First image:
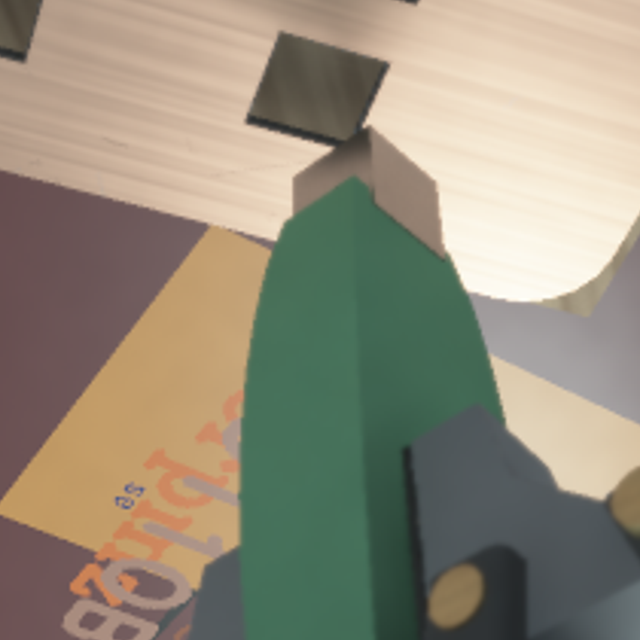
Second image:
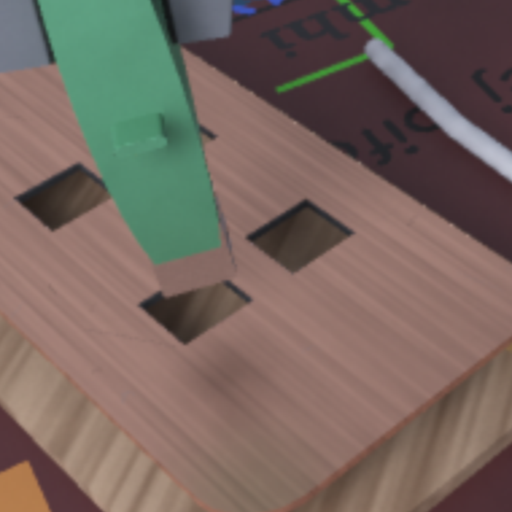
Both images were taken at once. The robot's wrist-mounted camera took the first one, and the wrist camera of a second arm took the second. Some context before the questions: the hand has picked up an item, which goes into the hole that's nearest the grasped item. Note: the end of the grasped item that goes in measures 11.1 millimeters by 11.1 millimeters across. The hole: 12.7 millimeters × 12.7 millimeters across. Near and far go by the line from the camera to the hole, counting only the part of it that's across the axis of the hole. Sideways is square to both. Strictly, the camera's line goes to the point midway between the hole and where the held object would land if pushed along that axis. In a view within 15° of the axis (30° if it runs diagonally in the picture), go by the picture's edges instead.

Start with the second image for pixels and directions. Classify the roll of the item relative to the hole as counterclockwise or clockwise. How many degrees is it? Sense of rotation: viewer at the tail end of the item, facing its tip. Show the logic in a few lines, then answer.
Across its tip, its midline runs from (162, 272) to (231, 253)
Matched to the hole, that would run from (168, 283) to (224, 243)
So it's rolled about 29° clockwise
=> 29° clockwise
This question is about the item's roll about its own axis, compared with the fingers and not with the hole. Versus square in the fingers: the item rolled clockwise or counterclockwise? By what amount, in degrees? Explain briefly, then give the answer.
Across its tip, its midline runs from (162, 272) to (231, 253)
Square in the fingers, that would run from (162, 271) to (231, 254)
So it's rolled about 2° counterclockwise
=> 2° counterclockwise
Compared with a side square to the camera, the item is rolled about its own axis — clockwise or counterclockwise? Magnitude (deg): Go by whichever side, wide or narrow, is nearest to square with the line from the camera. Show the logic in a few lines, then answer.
Across its tip, its midline runs from (162, 272) to (231, 253)
Square to the camera, that would run from (163, 275) to (230, 250)
So it's rolled about 6° clockwise
=> 6° clockwise
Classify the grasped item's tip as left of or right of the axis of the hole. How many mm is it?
1.8 mm right
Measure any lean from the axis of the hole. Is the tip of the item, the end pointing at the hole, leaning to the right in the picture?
Yes
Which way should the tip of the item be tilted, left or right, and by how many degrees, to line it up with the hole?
Left, 4 degrees
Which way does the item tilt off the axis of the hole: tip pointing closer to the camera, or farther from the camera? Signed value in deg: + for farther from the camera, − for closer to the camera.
3
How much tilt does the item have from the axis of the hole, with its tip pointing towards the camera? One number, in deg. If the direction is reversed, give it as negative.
-3
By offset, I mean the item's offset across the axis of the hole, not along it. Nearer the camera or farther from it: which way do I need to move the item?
Farther from it.
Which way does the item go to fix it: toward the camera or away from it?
Away from the camera, 5.2 mm.
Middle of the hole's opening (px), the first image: (316, 93)
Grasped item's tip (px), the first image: (364, 176)
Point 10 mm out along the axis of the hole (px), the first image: (318, 145)
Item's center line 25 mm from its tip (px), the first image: (374, 353)
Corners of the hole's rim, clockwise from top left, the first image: (281, 33), (387, 64), (349, 149), (247, 121)
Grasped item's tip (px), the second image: (197, 263)
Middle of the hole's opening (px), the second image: (195, 302)
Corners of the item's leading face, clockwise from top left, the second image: (159, 248), (226, 230), (236, 277), (166, 297)
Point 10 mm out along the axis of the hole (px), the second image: (183, 256)
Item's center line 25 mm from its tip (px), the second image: (154, 144)
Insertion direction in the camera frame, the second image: [0.05, 0.79, 0.61]
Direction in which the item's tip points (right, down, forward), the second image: [0.08, 0.74, 0.67]
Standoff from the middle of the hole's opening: 12.6 mm
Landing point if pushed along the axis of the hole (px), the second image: (212, 321)
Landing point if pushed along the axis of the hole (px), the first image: (359, 110)
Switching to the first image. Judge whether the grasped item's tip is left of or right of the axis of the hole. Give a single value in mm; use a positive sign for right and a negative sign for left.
4.8
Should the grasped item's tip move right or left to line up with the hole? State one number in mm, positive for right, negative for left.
-4.8
